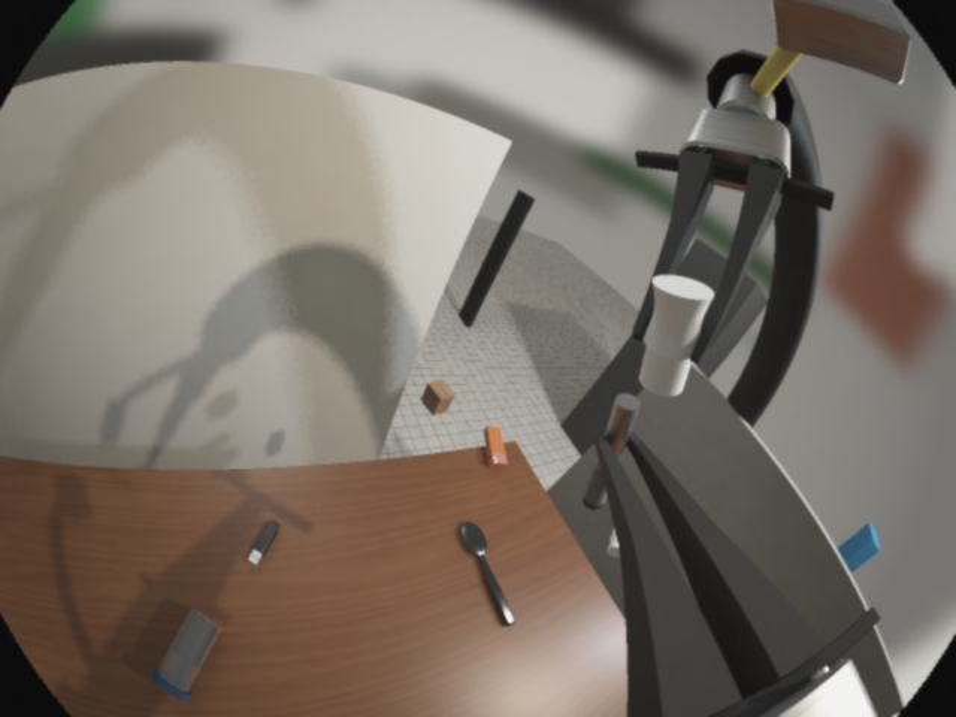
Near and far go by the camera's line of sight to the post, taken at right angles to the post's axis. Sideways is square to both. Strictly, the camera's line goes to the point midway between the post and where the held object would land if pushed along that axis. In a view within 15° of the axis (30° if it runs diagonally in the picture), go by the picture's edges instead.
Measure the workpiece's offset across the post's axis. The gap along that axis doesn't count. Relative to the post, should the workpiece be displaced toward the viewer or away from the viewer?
Toward the viewer
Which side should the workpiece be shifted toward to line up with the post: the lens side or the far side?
the lens side
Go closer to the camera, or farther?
Closer.
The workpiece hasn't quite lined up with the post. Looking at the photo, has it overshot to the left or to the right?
It has overshot to the right.
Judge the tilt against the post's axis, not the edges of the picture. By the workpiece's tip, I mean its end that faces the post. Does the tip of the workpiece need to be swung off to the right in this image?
No.
